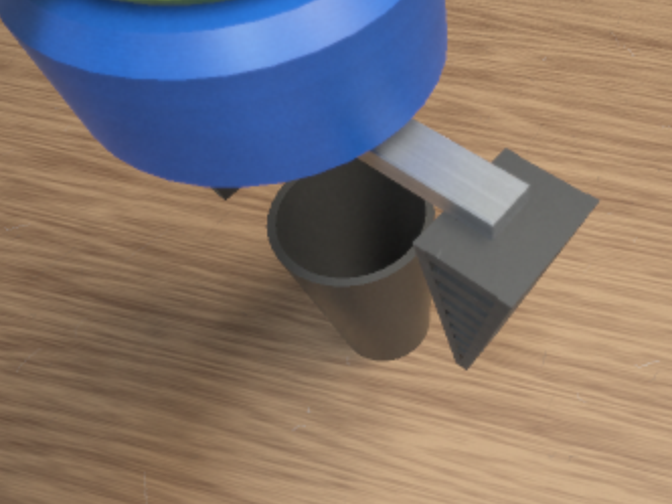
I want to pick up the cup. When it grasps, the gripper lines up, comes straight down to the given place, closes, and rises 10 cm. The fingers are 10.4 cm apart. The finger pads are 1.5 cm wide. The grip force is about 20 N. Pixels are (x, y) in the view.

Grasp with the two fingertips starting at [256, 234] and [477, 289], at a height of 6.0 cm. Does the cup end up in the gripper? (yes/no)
yes
